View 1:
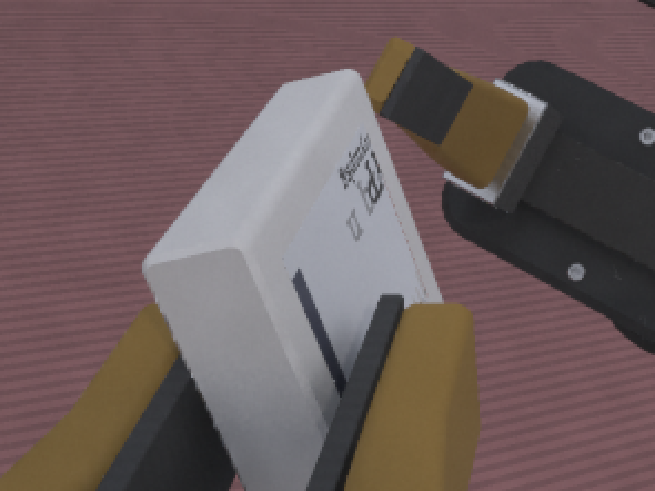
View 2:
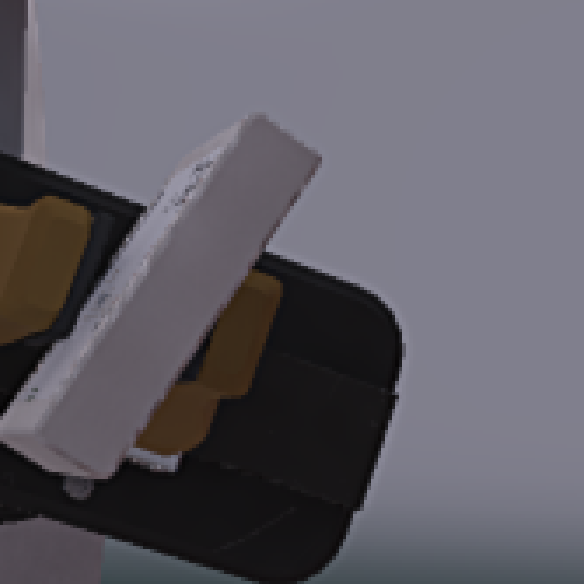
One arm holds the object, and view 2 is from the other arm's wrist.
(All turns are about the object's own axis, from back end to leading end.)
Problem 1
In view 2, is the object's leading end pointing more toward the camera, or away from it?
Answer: Toward
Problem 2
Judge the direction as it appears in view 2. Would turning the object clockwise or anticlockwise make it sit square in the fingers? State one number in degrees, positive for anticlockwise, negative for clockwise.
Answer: 14
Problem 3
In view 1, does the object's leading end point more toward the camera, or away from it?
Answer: Away
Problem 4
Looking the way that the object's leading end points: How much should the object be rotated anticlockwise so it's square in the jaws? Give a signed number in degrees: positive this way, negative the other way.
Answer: -14
